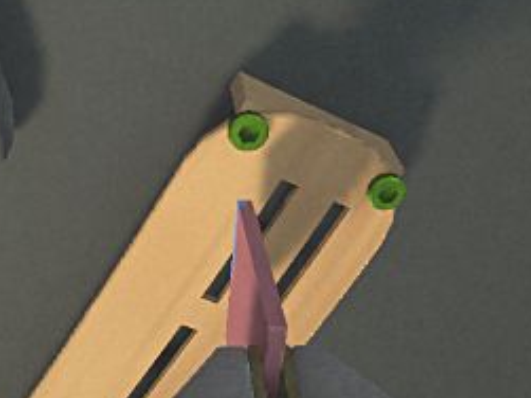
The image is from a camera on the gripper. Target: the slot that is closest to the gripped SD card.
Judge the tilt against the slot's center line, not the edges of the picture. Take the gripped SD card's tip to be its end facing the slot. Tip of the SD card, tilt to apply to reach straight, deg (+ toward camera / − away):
4.0°
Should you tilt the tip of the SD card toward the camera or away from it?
toward
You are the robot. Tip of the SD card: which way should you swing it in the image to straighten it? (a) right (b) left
a
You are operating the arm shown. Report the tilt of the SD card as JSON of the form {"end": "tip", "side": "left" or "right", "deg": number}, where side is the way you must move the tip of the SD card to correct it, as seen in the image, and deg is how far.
{"end": "tip", "side": "right", "deg": 1.9}
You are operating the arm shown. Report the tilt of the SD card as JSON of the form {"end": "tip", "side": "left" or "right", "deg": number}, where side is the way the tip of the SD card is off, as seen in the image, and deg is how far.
{"end": "tip", "side": "left", "deg": 1.9}
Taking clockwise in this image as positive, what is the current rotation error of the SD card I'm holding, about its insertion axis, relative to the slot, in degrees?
-25.3°
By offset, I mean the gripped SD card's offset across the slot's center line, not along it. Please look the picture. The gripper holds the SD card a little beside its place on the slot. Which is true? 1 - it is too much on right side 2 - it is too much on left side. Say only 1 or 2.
2
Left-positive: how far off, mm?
2.1 mm
